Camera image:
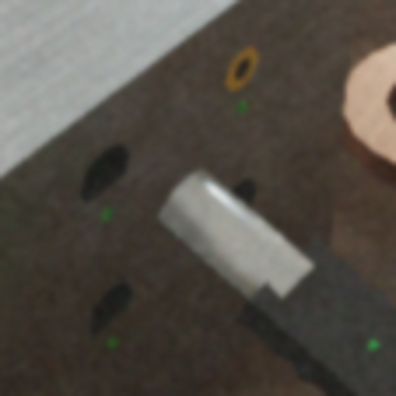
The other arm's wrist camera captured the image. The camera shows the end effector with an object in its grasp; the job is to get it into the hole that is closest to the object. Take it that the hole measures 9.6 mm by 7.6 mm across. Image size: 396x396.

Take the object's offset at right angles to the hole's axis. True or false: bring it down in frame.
True

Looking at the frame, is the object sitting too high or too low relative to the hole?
Too high

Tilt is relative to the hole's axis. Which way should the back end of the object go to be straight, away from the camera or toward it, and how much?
Toward the camera, 14 degrees.

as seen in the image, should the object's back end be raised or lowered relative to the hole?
it should be raised.

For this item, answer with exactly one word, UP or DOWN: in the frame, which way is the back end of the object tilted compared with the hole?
DOWN

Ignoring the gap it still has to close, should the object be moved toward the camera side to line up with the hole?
Yes

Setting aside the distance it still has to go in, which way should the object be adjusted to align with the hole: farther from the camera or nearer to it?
Nearer
